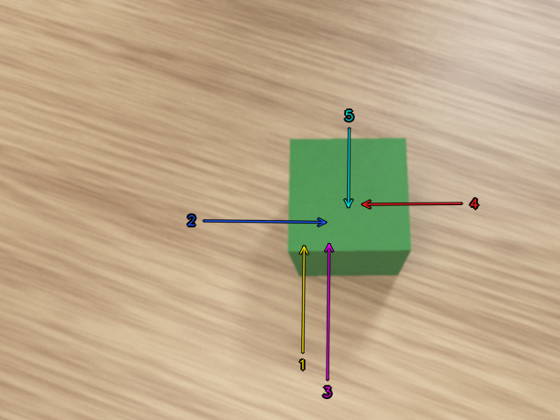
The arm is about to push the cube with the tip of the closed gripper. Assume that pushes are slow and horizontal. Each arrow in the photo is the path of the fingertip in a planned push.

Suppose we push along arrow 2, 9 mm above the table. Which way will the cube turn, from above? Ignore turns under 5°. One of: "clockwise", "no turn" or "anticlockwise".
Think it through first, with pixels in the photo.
The push goes from (204, 220) to (325, 222).
In the photo, it goes mostly right.
The center of mass is at (348, 212). Projected to the push's height, it's at (348, 221).
The push's line passes through the center of mass.
Pushing right, through the center of mass, slides it with almost no turn.
Answer: no turn
